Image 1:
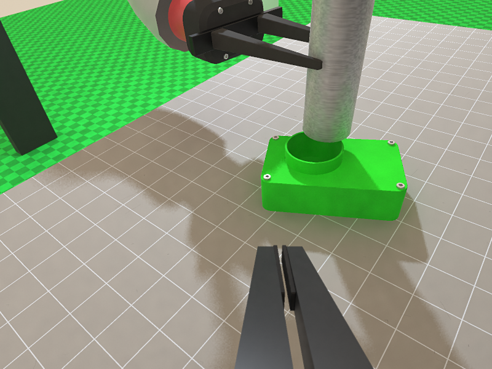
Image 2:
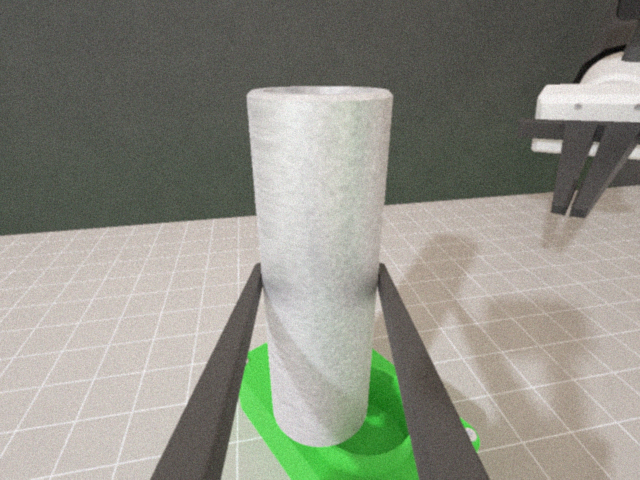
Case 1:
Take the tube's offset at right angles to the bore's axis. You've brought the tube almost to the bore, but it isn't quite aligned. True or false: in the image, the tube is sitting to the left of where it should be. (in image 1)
False
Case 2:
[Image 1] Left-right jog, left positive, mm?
8.7 mm
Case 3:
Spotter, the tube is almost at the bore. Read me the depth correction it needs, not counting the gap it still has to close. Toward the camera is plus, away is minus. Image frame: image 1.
+16.7 mm
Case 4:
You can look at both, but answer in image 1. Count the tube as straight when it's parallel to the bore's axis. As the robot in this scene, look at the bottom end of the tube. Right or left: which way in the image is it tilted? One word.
left
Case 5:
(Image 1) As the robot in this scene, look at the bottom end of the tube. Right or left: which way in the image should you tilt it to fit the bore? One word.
right
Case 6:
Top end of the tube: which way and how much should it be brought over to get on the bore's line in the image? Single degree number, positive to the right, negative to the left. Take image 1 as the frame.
-2°
